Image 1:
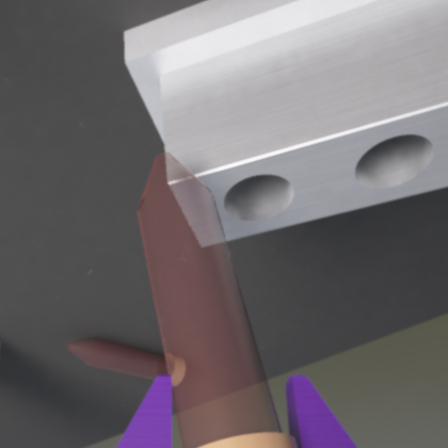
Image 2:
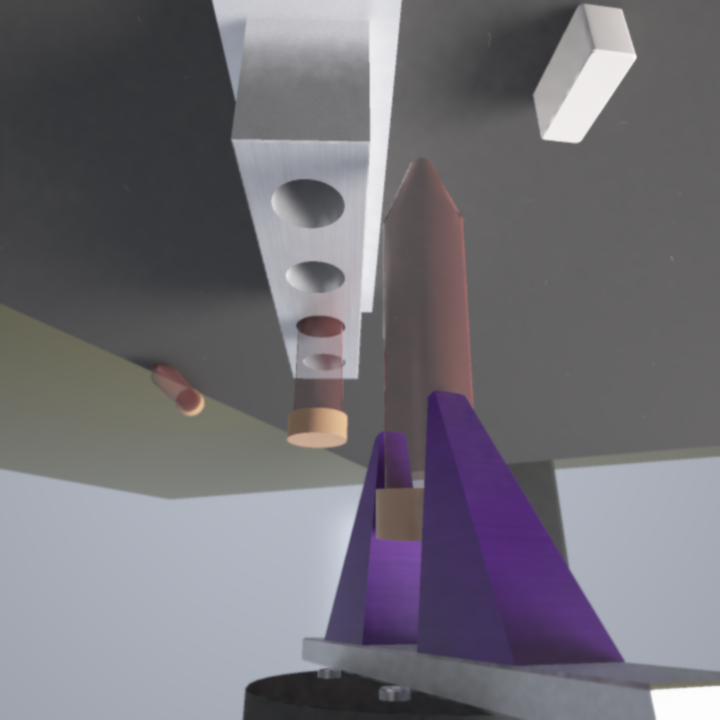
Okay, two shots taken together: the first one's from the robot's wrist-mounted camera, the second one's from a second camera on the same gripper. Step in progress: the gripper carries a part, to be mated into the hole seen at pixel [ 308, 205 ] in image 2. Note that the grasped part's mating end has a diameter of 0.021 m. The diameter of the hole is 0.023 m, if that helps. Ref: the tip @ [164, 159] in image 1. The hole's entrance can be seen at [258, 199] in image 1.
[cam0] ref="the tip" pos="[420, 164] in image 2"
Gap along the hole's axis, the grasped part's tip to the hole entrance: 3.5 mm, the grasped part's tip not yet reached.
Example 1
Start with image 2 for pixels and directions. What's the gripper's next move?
Swing the part's tail end 7° closer to the camera, pivoting on its tip. Shift the part 32.8 mm left and 20.7 mm farther from the camera. Then push it straight in.
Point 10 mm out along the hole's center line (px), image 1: [262, 223]
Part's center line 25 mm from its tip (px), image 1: [180, 226]
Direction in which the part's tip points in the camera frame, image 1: [-0.17, -0.86, 0.49]
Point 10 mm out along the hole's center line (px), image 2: [307, 231]
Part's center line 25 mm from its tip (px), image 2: [422, 246]
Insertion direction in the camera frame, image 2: [0.00, -0.92, 0.39]
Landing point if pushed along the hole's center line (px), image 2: [419, 154]
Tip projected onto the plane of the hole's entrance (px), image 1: [163, 150]
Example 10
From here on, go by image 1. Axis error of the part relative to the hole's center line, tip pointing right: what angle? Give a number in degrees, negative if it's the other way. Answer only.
-7
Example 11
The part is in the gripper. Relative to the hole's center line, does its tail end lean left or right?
Right
